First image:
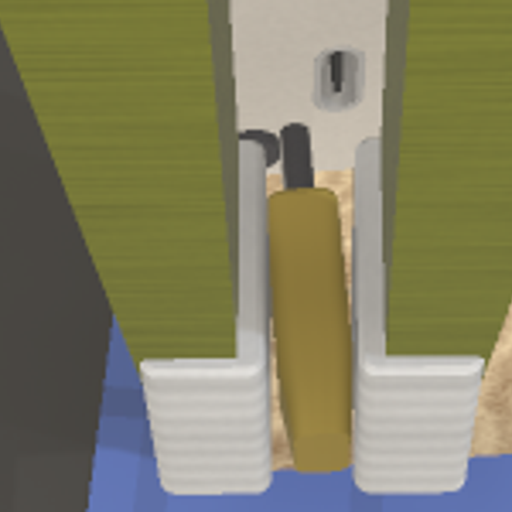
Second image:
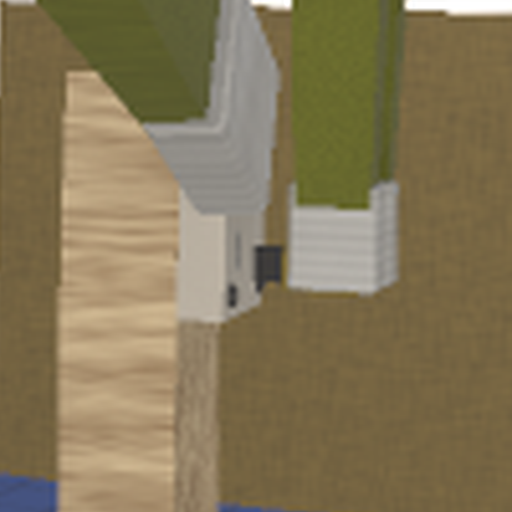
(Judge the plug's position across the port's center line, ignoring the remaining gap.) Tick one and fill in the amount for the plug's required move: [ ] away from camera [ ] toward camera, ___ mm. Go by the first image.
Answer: Toward camera, 2 mm
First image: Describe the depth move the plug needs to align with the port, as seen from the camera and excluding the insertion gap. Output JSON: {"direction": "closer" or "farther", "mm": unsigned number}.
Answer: {"direction": "closer", "mm": 2}
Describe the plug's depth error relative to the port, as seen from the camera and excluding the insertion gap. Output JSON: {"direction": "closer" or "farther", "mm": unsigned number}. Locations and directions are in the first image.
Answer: {"direction": "farther", "mm": 2}
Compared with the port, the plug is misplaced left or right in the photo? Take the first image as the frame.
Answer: Left
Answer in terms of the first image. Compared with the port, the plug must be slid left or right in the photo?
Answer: Right
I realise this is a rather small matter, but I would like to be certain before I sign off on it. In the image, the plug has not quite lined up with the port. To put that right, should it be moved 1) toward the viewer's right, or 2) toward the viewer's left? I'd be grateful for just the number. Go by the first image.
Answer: 1
